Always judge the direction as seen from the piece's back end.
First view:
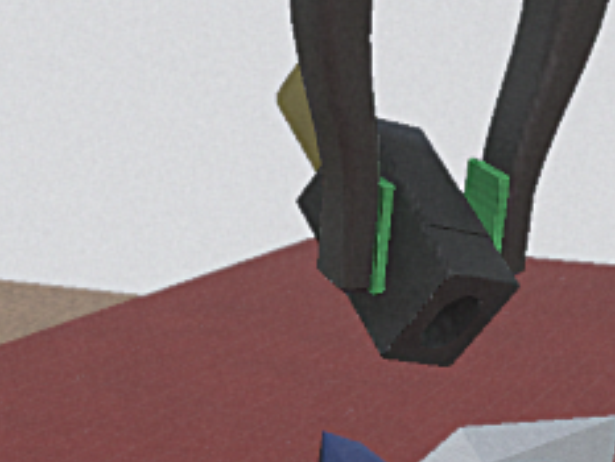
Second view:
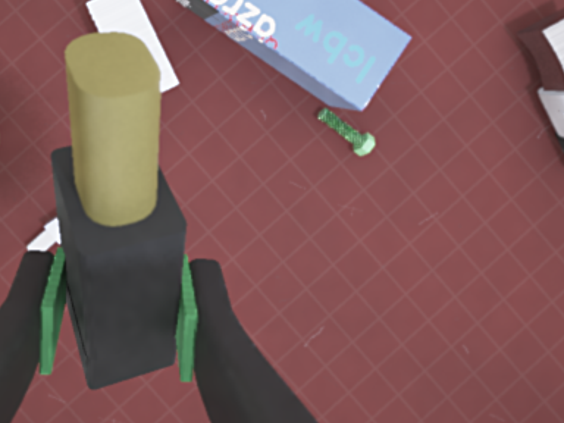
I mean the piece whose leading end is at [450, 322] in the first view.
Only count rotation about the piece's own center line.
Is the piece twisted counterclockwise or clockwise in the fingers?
Counterclockwise

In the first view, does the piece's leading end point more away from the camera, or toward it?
Toward
